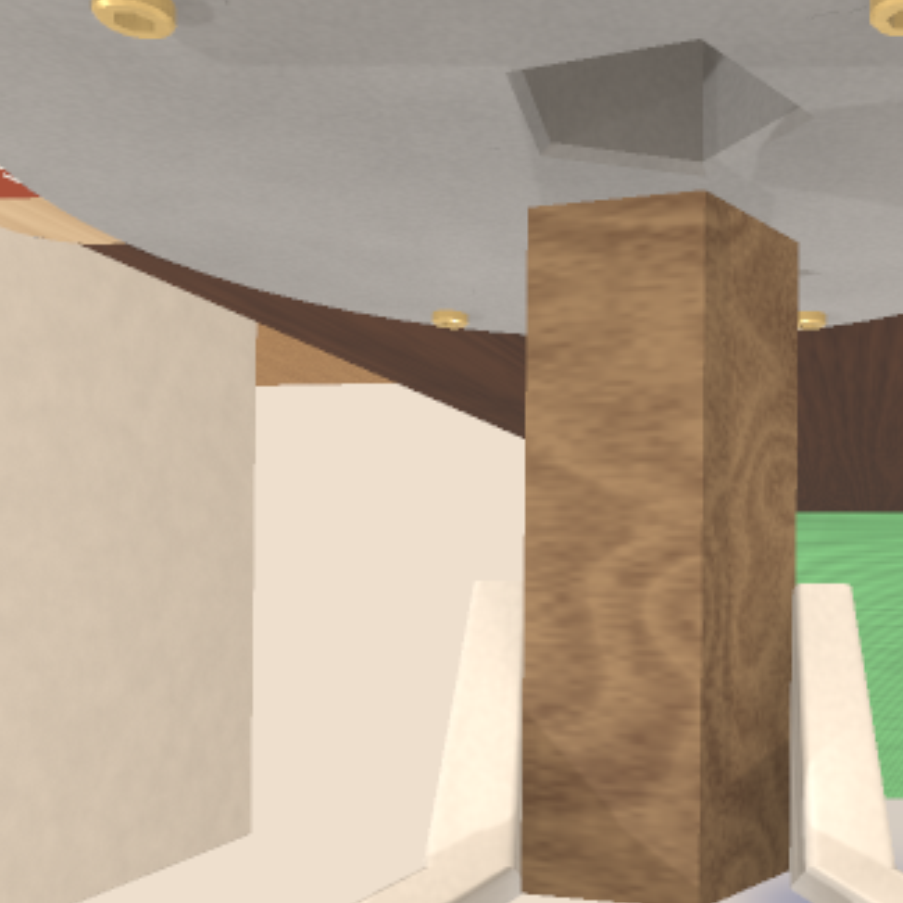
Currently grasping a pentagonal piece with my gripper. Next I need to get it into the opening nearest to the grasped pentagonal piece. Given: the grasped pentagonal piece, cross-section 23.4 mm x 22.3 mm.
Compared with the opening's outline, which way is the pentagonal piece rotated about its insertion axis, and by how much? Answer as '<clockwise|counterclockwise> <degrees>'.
clockwise 3
